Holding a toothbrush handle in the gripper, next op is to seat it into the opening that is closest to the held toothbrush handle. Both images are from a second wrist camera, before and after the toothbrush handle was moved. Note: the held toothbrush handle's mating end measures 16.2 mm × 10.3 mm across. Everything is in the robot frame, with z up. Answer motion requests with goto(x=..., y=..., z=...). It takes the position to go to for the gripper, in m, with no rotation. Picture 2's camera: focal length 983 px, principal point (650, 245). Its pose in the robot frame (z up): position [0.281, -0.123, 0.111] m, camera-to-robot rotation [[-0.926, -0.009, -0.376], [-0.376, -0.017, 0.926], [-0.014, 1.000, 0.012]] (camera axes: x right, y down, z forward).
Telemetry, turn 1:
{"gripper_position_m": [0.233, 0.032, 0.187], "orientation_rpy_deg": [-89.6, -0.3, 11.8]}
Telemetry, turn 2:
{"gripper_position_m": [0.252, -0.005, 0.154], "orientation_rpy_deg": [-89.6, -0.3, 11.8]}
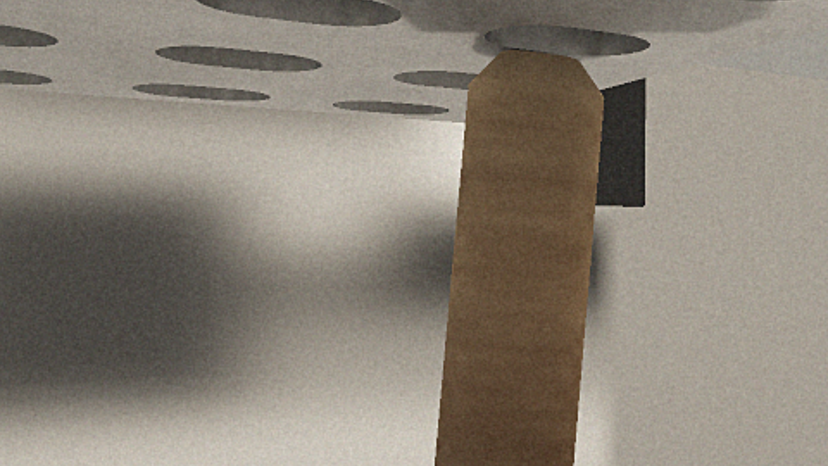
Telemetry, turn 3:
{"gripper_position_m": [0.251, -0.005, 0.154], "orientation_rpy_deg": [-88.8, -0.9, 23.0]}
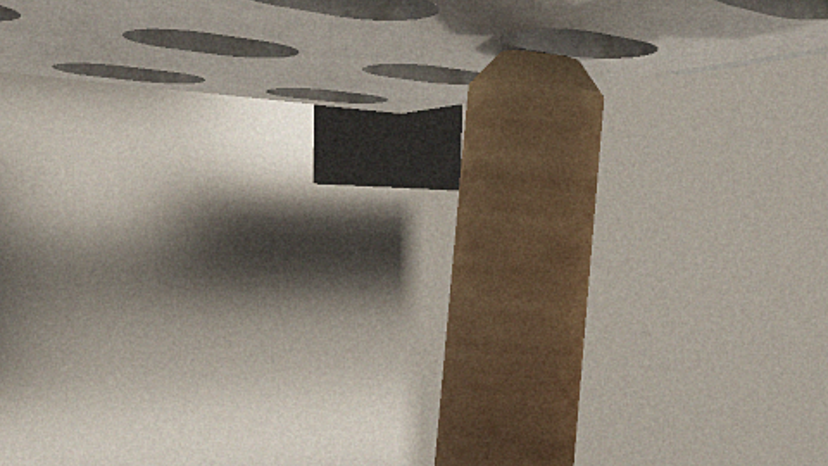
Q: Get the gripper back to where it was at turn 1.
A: goto(x=0.233, y=0.032, z=0.187)

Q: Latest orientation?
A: [-88.8, -0.9, 23.0]
